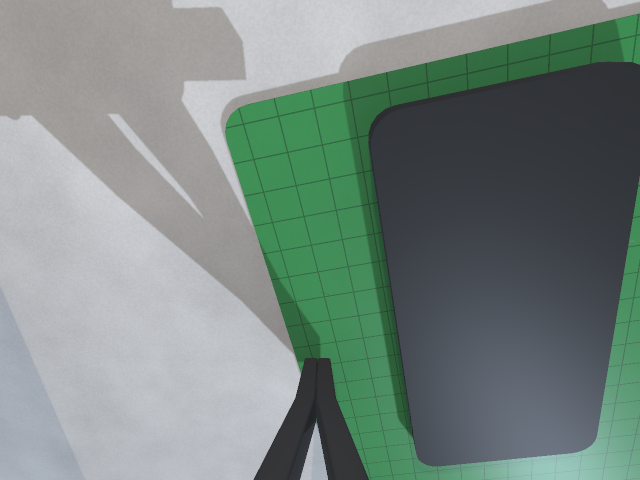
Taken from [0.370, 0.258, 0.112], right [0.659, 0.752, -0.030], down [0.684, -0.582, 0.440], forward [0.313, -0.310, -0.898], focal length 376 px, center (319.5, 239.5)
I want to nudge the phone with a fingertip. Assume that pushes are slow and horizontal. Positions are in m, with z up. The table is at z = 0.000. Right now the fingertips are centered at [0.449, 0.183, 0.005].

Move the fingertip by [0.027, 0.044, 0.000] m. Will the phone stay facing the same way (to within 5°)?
No.

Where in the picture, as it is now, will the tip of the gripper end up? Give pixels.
[455, 355]

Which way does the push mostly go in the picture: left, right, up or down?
right

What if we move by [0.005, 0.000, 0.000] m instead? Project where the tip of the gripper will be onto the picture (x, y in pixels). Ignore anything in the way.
[325, 377]

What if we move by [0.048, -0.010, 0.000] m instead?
[374, 445]

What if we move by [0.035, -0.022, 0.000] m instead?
[332, 441]
